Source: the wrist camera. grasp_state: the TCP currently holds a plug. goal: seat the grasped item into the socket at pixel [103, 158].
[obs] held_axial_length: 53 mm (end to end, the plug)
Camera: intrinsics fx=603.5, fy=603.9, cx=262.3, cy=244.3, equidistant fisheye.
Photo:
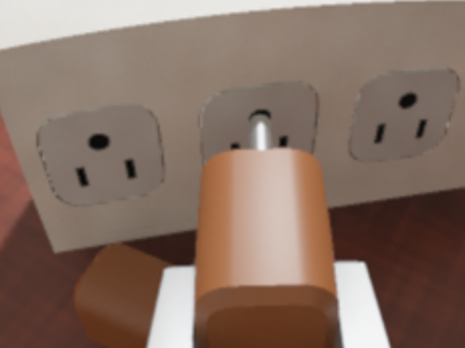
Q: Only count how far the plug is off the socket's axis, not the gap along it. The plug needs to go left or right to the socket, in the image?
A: Left

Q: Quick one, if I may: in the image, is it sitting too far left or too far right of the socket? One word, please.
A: right

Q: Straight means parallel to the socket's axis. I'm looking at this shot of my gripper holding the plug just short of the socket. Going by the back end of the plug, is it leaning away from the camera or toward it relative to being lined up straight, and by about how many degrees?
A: Toward the camera, 3.6°

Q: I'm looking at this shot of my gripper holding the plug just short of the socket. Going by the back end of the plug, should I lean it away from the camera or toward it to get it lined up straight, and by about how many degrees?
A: Away from the camera, 3.6°

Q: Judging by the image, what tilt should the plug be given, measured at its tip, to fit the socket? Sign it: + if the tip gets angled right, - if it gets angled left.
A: -11.1°

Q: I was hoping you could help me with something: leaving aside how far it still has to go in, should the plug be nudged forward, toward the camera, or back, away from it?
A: back

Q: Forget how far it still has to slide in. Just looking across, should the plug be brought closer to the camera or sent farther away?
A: farther away
